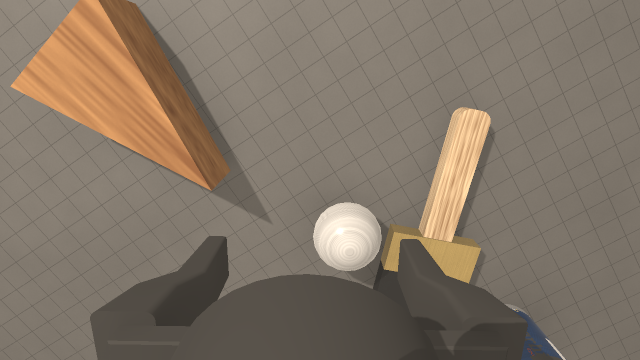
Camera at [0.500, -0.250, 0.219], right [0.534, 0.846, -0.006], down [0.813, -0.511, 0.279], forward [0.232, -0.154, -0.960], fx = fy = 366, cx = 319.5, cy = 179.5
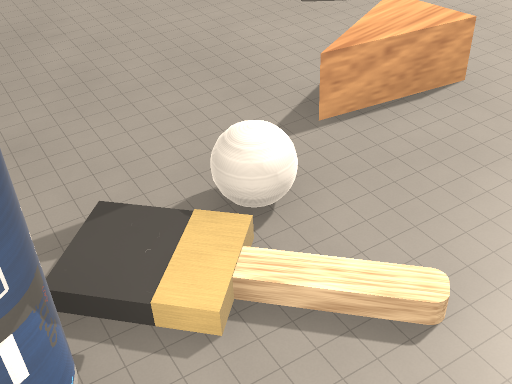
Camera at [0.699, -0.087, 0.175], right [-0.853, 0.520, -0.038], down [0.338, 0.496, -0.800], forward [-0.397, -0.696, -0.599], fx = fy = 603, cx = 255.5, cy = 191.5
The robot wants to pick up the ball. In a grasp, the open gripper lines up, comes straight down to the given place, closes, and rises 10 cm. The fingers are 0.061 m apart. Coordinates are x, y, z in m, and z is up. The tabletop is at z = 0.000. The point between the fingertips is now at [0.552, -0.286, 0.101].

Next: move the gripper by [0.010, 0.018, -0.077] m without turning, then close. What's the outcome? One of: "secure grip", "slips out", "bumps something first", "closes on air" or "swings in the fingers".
closes on air

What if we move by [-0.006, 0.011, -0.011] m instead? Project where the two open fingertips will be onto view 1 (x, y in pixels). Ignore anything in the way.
[249, 218] and [410, 220]

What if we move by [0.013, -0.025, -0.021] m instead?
[210, 284] and [352, 287]

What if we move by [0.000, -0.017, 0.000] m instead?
[189, 279] and [357, 282]

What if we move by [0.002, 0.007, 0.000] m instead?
[247, 251] and [418, 254]
